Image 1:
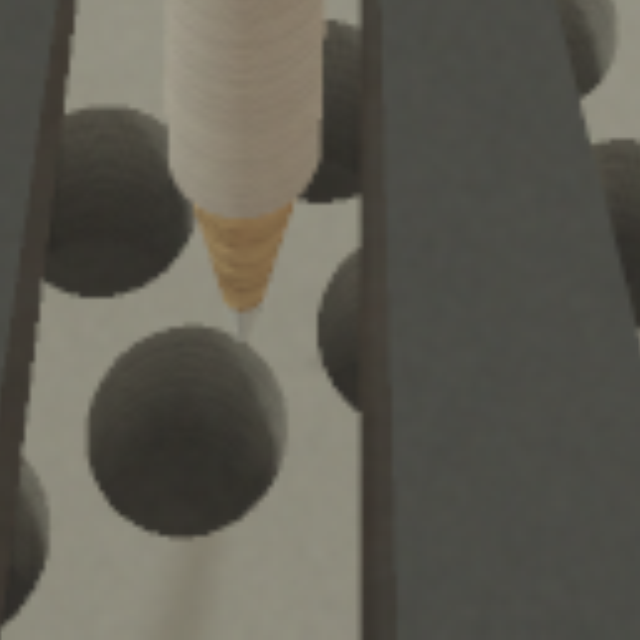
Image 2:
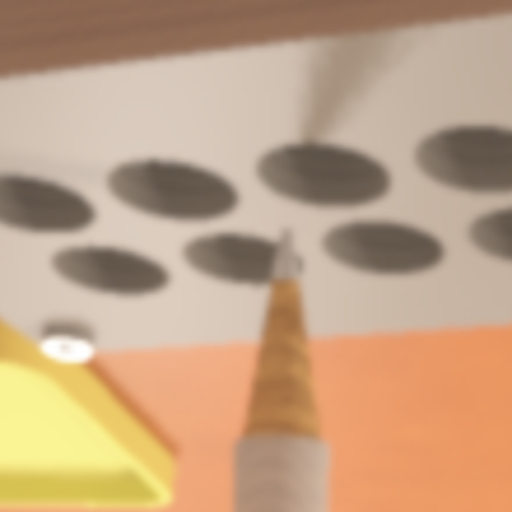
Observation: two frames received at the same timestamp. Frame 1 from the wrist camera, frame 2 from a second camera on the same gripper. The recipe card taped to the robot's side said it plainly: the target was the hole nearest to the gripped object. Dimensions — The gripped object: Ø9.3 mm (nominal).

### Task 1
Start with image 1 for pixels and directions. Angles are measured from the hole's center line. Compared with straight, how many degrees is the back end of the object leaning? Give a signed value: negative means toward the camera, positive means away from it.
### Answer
+9°
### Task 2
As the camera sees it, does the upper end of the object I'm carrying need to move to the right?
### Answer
Yes
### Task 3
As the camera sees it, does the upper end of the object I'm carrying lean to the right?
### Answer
No
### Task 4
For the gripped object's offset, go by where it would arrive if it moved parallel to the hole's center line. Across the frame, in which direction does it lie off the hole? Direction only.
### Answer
right
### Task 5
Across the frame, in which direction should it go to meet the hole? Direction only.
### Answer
left
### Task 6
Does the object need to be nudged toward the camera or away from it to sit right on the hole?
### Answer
Toward it
